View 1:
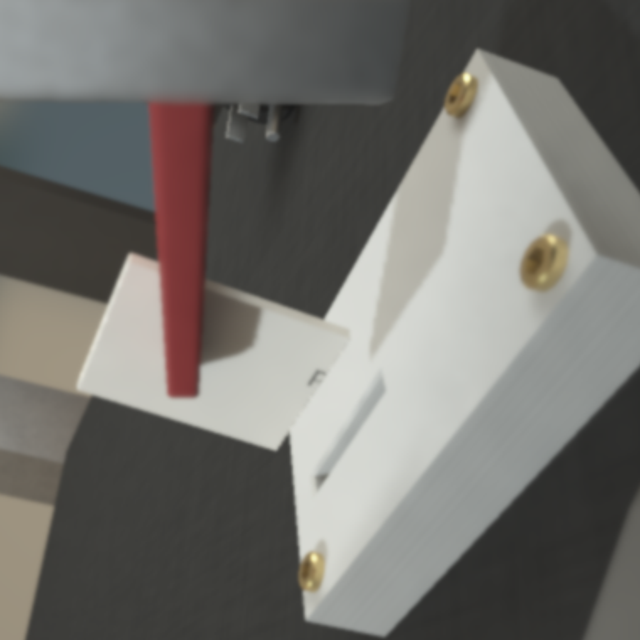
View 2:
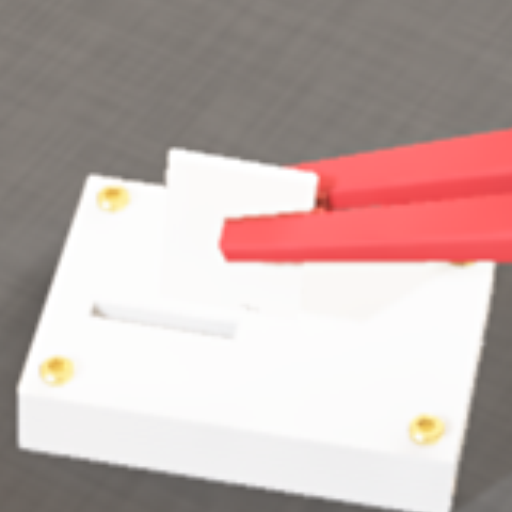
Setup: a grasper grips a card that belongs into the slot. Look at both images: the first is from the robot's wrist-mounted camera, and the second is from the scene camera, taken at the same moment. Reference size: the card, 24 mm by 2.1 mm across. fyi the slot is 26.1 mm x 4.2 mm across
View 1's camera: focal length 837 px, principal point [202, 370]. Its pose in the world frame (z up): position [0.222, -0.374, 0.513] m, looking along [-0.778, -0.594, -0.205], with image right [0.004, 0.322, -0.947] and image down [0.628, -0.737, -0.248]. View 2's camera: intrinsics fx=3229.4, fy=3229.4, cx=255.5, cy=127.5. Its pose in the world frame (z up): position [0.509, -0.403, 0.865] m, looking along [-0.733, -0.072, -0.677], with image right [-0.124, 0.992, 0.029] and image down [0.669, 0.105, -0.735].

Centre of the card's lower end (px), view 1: [311, 393]
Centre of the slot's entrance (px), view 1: [345, 436]
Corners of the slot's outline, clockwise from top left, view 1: [379, 372], [383, 391], [313, 494], [311, 475]
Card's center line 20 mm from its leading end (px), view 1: [183, 351]
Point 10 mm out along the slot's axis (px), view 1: [288, 422]
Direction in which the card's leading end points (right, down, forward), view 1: [0.93, 0.30, 0.22]
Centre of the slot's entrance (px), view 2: [163, 317]
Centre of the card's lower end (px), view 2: [228, 305]
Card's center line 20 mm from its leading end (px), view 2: [237, 219]
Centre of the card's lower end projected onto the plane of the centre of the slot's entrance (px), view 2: [226, 354]
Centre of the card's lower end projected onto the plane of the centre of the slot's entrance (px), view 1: [386, 413]
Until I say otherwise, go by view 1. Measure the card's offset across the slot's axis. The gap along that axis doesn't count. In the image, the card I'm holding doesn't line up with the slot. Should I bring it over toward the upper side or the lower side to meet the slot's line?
lower
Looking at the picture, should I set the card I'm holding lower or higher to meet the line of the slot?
lower
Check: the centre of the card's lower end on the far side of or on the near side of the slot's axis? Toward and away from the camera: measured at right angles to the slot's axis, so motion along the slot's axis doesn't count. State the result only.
Near side
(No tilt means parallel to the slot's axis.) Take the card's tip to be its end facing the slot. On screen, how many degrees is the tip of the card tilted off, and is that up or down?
3°, down
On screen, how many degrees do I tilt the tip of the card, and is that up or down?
3°, up
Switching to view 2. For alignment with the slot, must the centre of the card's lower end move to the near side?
No
